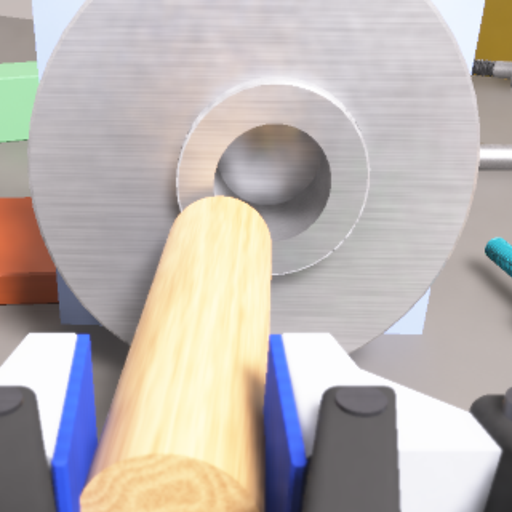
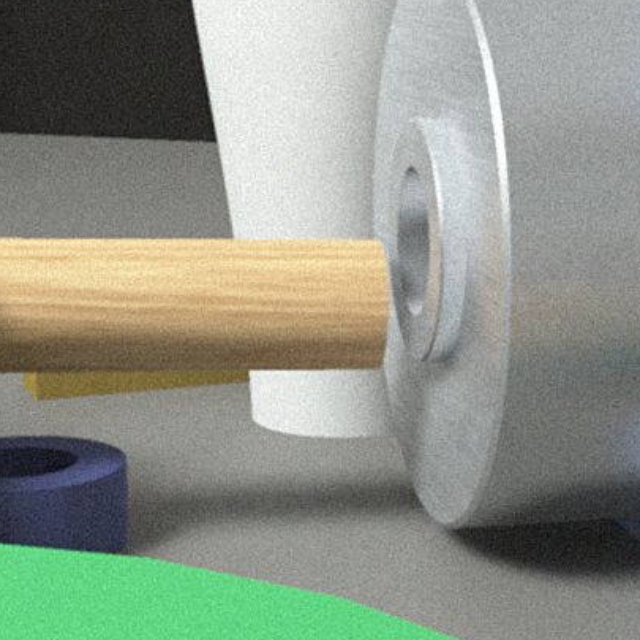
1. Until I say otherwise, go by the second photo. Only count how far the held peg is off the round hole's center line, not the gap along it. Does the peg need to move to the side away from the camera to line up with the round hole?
No
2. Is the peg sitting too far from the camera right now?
Yes
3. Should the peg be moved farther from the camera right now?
No
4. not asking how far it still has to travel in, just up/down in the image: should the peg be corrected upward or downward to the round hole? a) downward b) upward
b
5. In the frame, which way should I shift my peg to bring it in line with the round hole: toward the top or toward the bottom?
top
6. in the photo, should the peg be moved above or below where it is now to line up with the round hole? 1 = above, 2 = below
1
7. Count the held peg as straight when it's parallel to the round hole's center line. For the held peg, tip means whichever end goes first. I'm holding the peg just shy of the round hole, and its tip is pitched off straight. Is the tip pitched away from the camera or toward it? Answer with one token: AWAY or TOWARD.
TOWARD
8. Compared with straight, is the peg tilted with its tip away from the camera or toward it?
It's tilted with its tip toward the camera.
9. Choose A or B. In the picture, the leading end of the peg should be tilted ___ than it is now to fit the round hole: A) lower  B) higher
B
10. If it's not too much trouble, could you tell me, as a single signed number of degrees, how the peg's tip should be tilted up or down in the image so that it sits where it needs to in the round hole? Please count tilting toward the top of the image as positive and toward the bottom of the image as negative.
+2°
